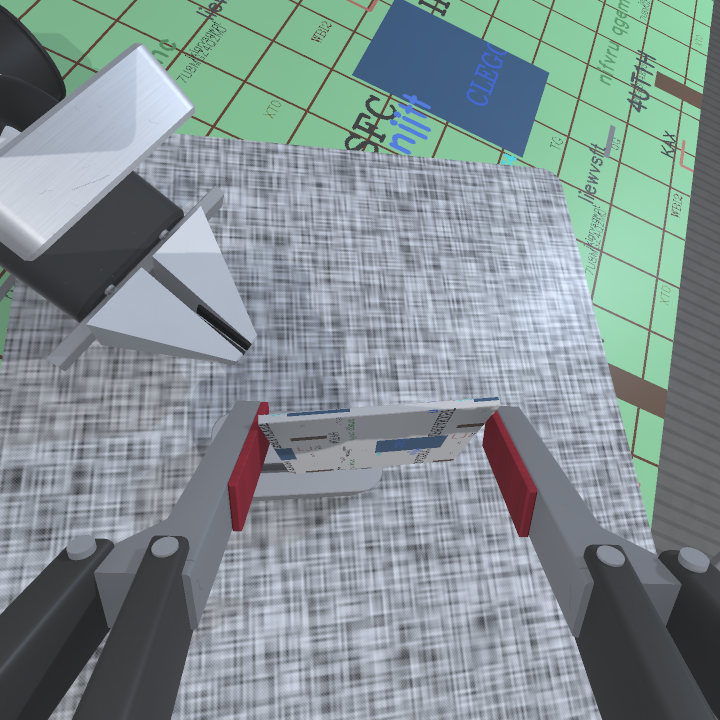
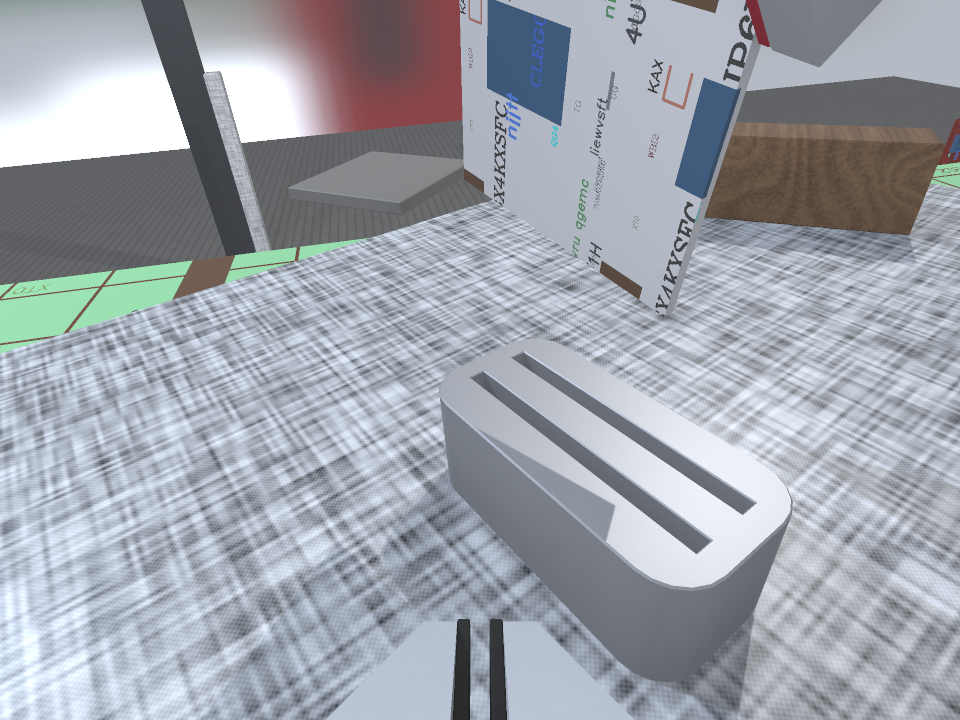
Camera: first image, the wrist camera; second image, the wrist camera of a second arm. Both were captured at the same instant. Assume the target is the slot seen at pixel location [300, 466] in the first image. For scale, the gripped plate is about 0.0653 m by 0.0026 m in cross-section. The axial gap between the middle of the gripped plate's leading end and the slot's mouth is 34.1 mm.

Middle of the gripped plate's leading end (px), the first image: (371, 464)
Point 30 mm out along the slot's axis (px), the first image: (307, 457)
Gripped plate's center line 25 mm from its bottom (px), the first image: (374, 449)
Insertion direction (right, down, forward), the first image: [-0.21, 0.33, 0.92]
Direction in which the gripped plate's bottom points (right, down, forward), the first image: [-0.01, 0.40, 0.92]
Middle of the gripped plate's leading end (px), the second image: (554, 237)
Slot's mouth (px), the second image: (612, 417)
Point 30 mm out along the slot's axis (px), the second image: (625, 300)
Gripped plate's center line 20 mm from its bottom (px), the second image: (563, 152)
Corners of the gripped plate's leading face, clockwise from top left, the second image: (464, 180), (472, 177), (671, 311), (662, 317)
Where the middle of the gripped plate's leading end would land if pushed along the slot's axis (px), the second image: (551, 361)
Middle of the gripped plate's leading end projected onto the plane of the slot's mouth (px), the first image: (354, 473)

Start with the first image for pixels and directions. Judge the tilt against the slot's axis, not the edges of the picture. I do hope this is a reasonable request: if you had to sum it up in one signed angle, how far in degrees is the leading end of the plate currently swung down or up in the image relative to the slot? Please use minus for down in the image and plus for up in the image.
-4°

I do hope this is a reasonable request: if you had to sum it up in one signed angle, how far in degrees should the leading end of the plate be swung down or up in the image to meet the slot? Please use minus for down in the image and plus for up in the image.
+4°

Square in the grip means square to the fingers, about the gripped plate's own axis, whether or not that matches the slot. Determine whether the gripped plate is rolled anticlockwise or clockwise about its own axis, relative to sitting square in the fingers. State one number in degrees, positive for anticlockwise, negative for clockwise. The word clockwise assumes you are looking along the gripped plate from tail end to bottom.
+6

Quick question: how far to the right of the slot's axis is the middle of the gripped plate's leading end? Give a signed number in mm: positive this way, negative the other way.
+25

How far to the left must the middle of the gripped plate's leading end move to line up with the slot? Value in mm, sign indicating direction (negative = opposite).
+25

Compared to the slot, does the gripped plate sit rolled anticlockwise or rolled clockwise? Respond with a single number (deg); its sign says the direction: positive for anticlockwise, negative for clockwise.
0

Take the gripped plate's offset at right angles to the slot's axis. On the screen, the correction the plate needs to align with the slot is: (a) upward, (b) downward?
(a) upward

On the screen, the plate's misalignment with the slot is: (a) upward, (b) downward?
(b) downward

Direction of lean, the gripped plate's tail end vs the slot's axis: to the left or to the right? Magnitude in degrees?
12° left

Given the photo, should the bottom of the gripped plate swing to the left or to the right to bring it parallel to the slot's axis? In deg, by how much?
12° left
